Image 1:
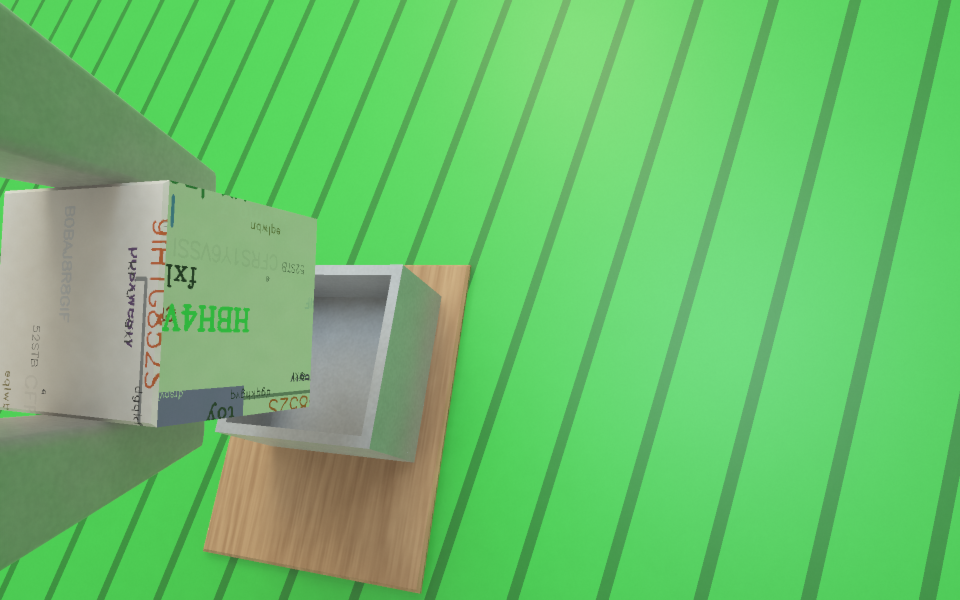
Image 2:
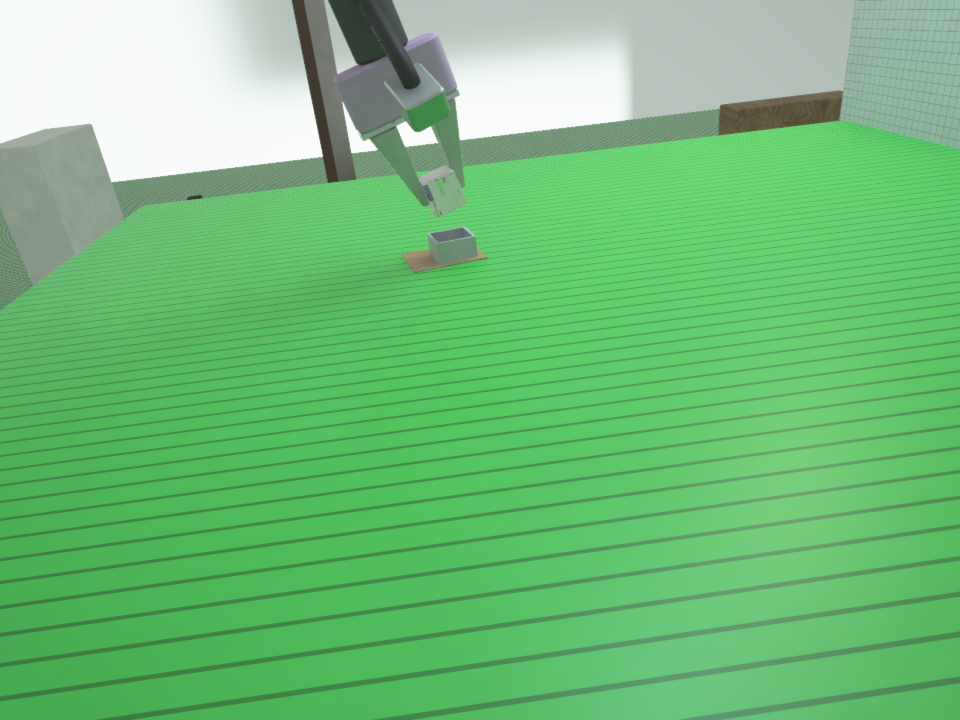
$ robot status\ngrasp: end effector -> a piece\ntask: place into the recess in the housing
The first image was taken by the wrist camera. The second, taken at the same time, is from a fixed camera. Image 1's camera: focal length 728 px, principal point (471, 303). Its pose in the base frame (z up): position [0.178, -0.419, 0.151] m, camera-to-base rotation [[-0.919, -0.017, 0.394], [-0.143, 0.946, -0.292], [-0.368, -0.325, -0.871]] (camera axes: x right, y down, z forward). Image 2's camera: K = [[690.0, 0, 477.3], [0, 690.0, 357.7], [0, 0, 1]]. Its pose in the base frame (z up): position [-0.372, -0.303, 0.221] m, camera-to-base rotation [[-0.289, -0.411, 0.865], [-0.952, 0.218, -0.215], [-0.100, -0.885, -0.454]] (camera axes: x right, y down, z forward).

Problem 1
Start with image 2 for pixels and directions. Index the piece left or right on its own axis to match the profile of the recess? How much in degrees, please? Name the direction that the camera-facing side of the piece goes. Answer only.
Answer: 0 degrees
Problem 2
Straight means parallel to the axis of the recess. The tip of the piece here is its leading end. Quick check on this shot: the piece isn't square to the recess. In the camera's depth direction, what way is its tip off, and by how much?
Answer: Away from the camera, 4°
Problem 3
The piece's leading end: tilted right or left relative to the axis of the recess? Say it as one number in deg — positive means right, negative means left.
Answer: 16
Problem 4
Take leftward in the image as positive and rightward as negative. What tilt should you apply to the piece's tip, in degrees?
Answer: 16°
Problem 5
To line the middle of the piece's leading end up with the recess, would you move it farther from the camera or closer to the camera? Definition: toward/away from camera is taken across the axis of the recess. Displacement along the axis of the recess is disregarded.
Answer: farther
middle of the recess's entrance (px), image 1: (307, 349)
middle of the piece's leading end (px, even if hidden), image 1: (240, 310)
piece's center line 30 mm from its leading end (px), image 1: (96, 302)
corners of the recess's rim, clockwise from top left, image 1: (261, 274), (391, 274), (361, 436), (225, 422)
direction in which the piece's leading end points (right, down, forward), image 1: [0.39, 0.05, 0.92]
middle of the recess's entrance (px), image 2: (451, 234)
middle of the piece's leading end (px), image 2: (448, 207)
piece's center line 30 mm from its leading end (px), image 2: (436, 178)
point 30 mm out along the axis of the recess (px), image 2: (447, 204)
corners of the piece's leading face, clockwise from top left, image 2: (430, 210), (458, 196), (467, 203), (437, 218)
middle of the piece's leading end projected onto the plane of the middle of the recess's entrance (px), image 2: (451, 236)
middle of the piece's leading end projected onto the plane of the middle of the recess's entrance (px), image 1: (327, 353)
